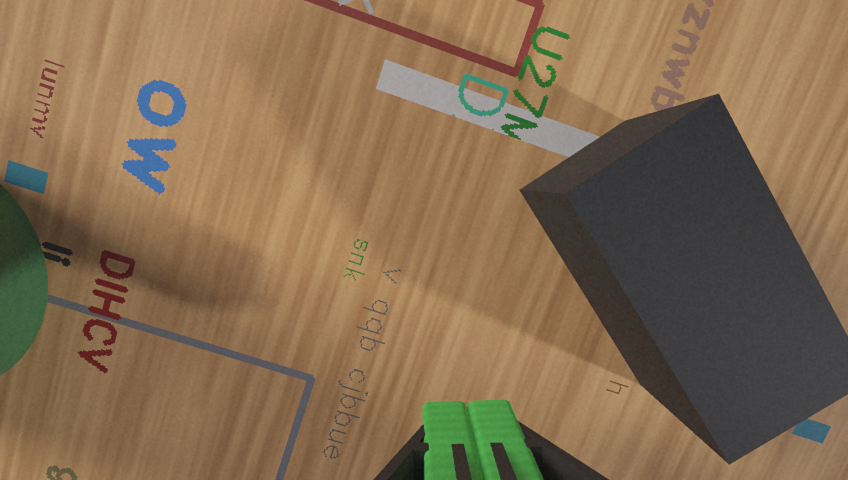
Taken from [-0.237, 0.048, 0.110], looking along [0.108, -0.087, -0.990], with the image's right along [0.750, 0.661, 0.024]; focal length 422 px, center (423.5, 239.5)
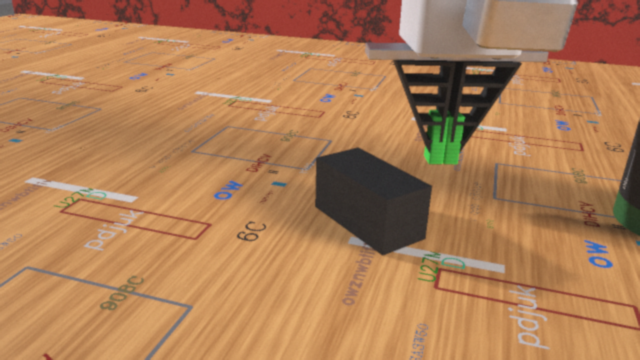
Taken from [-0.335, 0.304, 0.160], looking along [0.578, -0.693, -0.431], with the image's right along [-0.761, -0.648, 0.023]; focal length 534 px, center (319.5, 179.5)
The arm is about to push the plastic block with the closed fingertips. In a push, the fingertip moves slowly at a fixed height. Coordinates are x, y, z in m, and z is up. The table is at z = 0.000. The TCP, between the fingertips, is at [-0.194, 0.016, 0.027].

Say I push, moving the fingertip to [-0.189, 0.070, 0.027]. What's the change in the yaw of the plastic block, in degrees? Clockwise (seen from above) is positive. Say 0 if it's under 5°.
32

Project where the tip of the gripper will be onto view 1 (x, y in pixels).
[663, 258]
